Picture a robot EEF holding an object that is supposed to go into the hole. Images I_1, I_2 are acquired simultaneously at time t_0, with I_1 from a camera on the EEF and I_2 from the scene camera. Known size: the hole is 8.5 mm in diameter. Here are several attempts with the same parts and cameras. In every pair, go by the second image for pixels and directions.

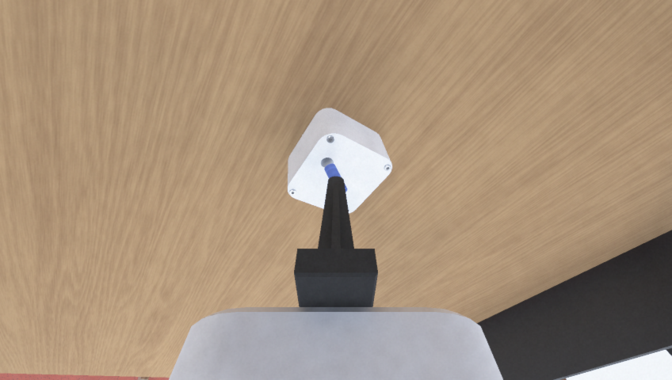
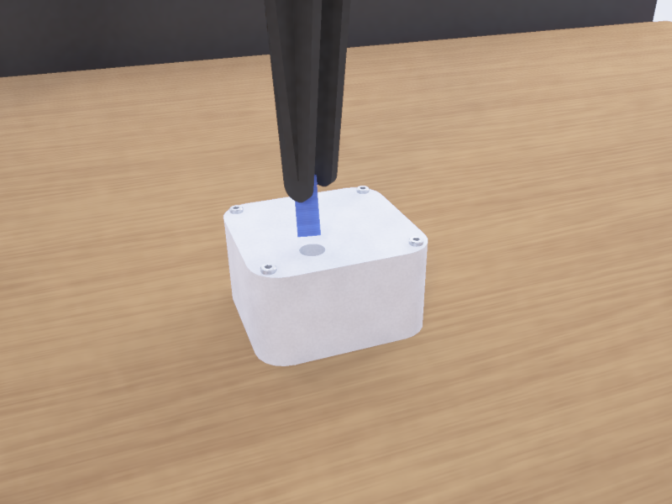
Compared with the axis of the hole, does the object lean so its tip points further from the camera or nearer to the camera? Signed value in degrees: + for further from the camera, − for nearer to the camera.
-25.2
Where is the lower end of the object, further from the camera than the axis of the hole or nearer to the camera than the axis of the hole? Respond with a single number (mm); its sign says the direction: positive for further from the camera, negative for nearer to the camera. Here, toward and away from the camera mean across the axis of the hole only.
1.0
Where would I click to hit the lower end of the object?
[309, 236]

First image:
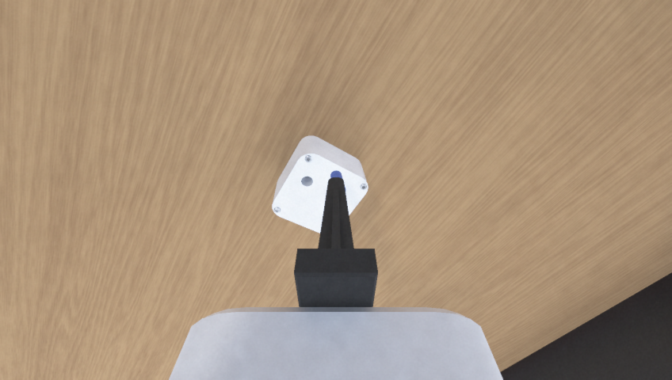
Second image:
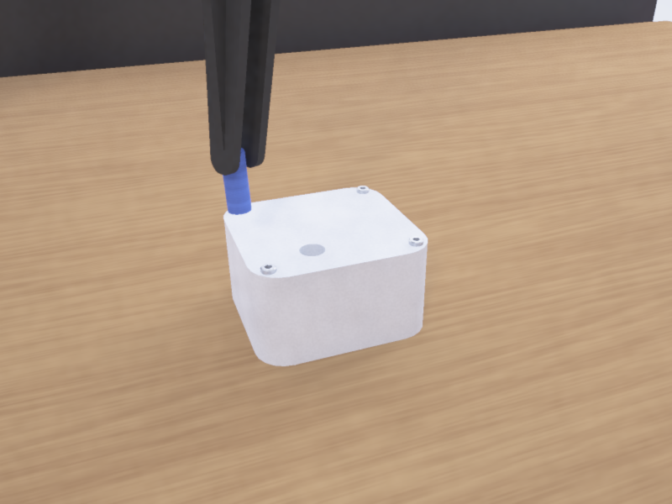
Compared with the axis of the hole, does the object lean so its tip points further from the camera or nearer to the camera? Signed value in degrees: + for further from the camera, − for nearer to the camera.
-1.7
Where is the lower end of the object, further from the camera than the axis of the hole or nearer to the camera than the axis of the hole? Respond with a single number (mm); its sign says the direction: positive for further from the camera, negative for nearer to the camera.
6.0
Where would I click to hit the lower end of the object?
[239, 210]
